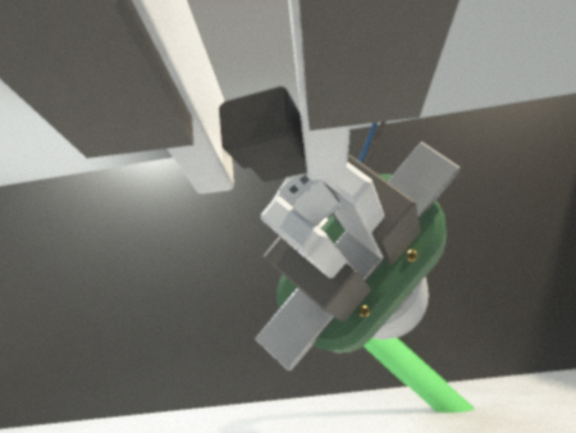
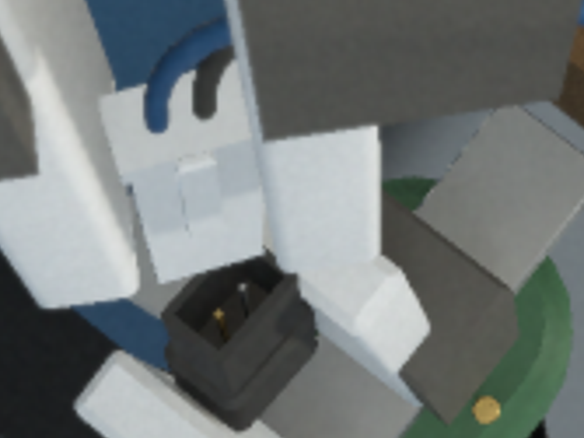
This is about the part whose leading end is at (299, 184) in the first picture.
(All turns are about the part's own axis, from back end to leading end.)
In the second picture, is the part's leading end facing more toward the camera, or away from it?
away
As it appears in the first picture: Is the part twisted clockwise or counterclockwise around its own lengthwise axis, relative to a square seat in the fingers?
clockwise
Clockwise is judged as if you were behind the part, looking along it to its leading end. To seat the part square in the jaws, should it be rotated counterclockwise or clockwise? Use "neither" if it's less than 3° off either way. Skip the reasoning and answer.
clockwise
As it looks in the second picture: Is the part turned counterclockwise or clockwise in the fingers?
counterclockwise
